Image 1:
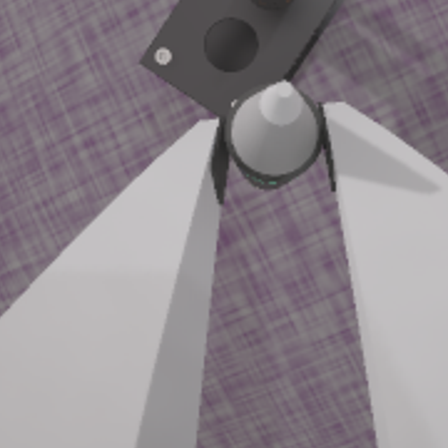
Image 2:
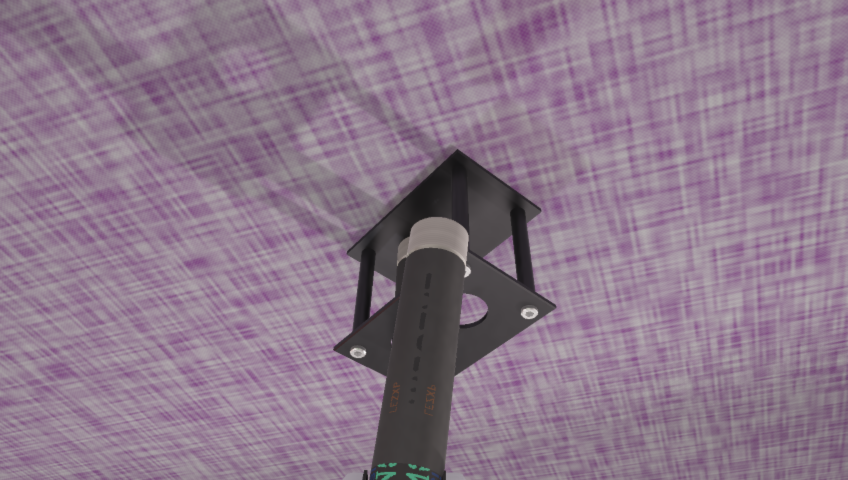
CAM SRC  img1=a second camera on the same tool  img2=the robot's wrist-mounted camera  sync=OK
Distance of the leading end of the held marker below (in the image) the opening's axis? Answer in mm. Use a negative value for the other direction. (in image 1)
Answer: +32
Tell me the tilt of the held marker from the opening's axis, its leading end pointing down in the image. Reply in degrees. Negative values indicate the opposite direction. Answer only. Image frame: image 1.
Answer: +10
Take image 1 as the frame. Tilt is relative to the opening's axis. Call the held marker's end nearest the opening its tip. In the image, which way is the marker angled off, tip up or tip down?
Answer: Tip down
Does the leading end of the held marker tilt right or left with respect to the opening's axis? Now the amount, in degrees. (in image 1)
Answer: Left, 5 degrees
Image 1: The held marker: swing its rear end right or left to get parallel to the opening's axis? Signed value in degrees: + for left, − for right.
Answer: +5
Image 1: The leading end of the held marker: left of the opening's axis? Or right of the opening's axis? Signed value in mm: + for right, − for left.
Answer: +10
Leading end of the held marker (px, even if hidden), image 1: (267,163)
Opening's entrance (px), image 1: (231,44)
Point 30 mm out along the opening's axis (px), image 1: (213,30)
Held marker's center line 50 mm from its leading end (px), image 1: (271,145)
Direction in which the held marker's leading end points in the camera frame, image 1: [-0.03, 0.13, 0.99]
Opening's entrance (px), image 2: (461,311)
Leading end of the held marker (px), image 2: (439,232)
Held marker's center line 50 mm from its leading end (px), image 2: (414,421)
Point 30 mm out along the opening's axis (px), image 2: (463,401)
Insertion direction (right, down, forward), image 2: [0.02, -0.69, 0.73]
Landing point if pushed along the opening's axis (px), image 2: (439,224)
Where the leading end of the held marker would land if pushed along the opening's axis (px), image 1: (268,162)
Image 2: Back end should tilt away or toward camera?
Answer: toward
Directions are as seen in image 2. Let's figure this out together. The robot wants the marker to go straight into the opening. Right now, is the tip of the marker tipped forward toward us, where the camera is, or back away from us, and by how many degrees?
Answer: Forward toward us, 9 degrees.
